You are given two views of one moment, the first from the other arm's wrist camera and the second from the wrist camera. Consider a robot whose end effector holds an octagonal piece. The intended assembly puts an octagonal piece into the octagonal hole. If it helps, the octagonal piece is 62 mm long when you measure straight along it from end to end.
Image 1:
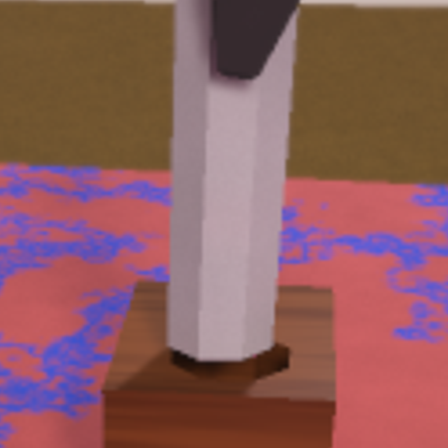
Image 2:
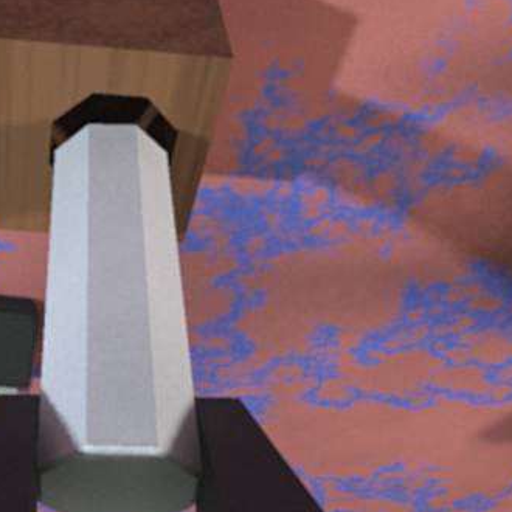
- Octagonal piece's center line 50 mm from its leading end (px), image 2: (115, 408)
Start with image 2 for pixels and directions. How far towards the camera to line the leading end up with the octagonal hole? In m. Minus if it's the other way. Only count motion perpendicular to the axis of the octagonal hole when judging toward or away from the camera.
0.0022
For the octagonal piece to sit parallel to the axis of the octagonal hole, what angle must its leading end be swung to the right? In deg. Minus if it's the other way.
0
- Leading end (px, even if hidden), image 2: (109, 167)
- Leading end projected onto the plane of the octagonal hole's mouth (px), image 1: (218, 354)
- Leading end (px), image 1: (219, 340)
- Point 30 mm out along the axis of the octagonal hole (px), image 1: (239, 196)
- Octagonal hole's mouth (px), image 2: (112, 148)
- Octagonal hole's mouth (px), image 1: (230, 355)
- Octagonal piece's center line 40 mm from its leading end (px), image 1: (230, 120)
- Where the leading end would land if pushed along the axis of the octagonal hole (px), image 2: (109, 158)
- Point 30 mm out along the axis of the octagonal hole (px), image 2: (115, 269)
